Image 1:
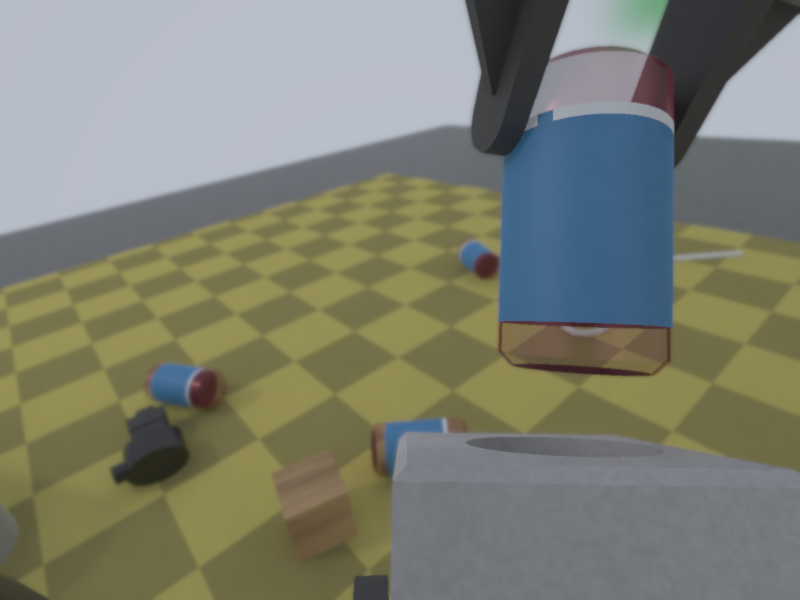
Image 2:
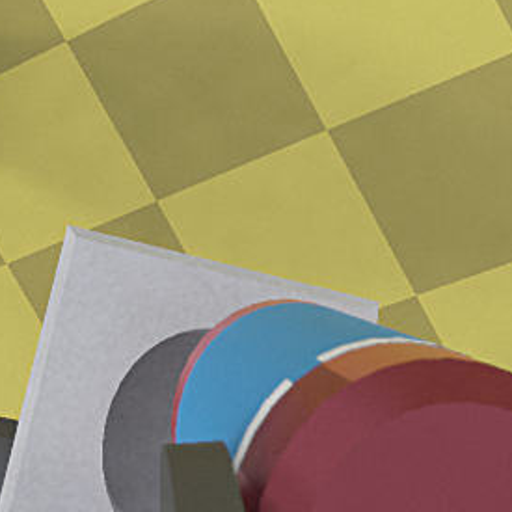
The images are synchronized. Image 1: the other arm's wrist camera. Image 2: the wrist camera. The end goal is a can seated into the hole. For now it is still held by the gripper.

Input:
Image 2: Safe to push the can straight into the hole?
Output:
No. Tilt the can's tail end 8° up in the image, pivoting on its leading end. Shift the can 5.9 mm left and 3.2 mm down in the image. Then slide it straight in.
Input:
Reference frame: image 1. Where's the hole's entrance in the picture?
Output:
(558, 445)
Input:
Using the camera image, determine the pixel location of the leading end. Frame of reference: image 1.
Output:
(579, 369)
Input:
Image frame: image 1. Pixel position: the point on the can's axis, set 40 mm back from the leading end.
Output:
(584, 108)
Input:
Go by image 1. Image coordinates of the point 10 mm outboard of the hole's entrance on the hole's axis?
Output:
(554, 369)
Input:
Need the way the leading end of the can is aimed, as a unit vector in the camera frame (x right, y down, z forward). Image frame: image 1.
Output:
[-0.05, 1.00, -0.07]
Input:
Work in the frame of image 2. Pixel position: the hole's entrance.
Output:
(215, 451)
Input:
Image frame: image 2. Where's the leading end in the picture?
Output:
(286, 424)
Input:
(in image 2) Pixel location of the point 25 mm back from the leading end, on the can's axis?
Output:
(366, 501)
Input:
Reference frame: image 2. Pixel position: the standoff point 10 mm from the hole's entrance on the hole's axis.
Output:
(229, 461)
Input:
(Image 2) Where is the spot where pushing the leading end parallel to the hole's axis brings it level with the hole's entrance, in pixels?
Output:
(266, 417)
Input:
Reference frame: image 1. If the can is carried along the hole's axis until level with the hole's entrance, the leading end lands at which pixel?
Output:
(583, 442)
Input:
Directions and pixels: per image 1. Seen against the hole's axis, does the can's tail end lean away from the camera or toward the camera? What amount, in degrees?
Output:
Toward, 7°
